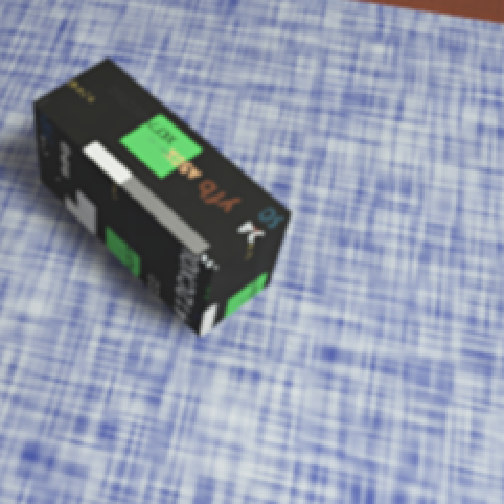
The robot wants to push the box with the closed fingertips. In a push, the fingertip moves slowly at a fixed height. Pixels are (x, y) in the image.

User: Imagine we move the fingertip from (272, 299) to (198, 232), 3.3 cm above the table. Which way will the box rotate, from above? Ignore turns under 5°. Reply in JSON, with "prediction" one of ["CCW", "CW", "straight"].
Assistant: {"prediction": "straight"}
